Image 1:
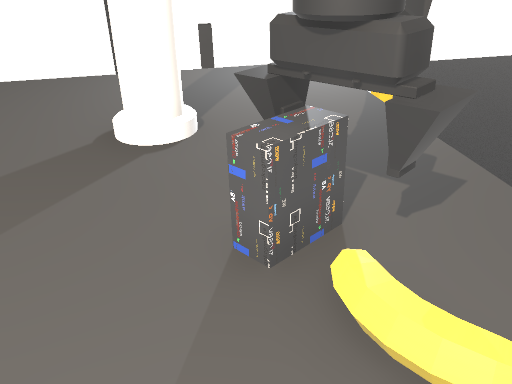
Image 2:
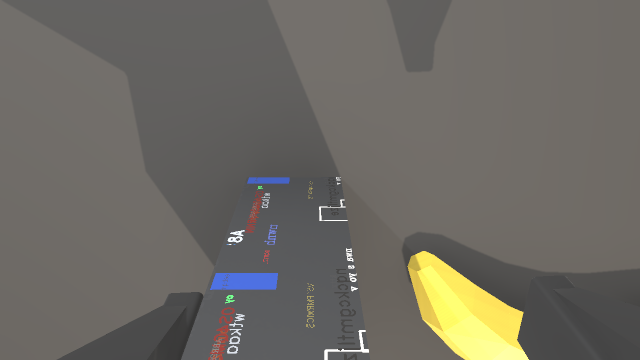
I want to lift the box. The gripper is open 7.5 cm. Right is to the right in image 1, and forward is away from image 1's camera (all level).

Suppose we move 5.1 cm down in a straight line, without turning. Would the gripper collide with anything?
Yes
